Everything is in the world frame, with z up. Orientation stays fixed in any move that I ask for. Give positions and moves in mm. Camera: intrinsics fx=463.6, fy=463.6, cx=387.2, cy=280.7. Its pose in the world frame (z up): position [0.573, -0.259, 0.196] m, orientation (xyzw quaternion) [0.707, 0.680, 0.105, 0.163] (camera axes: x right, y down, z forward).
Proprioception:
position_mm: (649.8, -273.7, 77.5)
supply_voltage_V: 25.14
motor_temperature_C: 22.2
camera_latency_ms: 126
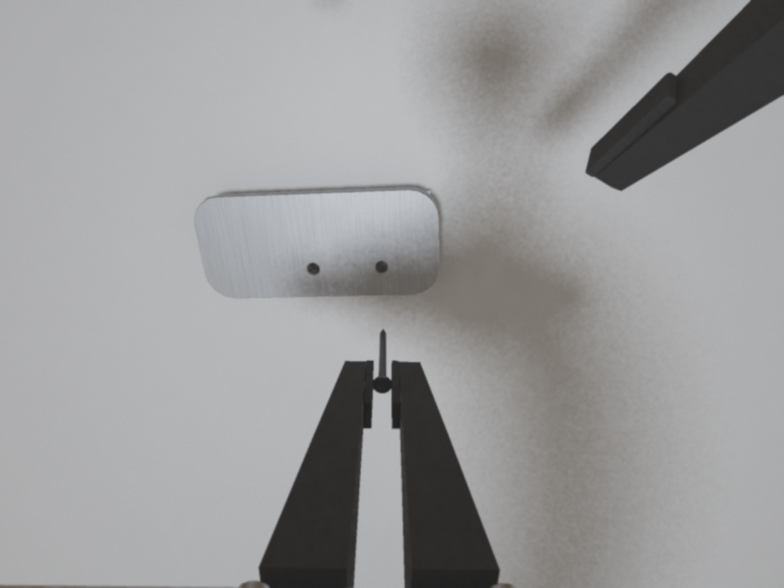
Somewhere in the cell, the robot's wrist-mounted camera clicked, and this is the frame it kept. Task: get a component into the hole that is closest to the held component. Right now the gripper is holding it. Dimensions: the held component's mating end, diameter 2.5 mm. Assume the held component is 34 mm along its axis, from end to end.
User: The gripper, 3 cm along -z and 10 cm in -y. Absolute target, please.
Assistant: (649.8, -373.7, 47.5)
